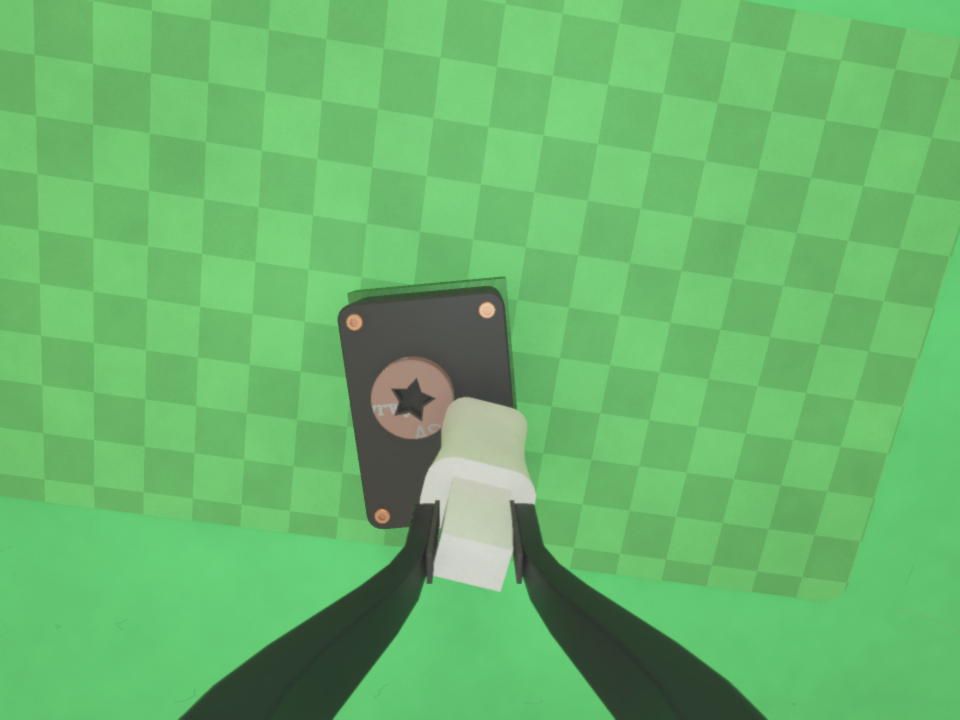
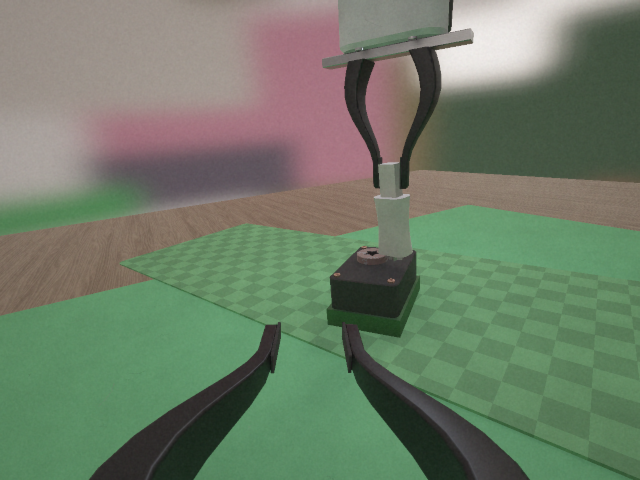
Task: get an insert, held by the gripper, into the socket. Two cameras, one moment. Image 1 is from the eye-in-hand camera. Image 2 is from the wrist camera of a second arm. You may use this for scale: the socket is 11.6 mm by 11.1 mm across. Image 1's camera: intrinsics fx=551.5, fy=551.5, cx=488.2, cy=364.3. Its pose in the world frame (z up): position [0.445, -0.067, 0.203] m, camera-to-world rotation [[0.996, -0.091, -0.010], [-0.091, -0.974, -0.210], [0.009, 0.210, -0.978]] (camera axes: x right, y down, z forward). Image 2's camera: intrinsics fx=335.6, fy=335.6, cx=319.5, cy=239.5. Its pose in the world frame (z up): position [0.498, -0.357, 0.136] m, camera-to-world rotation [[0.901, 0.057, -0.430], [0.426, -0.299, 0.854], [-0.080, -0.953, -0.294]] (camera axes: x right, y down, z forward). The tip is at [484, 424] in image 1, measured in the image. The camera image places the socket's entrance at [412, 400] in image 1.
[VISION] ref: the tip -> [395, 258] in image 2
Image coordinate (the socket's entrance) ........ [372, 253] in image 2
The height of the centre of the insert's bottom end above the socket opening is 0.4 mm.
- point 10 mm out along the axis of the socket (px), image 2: [371, 241]
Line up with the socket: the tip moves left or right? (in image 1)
left
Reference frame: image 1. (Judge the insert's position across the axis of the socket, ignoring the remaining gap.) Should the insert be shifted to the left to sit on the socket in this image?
Yes
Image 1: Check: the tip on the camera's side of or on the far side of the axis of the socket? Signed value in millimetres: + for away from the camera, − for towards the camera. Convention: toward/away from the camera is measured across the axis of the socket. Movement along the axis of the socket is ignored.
2.6
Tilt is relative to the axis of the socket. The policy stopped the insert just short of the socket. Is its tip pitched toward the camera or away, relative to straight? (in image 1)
Its tip is pitched toward the camera.
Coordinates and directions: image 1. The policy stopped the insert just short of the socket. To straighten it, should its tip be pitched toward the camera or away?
Its tip should be pitched away from the camera.
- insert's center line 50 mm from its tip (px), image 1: [477, 505]
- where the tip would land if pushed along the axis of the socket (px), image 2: [395, 259]
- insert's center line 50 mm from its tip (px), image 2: [391, 193]
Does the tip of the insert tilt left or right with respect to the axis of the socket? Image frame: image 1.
right
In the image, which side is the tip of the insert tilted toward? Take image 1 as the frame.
Right
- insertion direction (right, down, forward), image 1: [-0.01, -0.21, 0.98]
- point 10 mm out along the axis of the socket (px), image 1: [407, 410]
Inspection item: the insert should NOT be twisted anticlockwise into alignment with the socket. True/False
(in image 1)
False
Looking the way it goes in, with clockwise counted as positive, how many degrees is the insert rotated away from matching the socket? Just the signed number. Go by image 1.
+20
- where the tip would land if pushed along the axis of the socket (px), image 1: [484, 423]
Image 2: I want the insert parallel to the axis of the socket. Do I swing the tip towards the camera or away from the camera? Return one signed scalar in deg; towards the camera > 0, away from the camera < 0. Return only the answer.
1
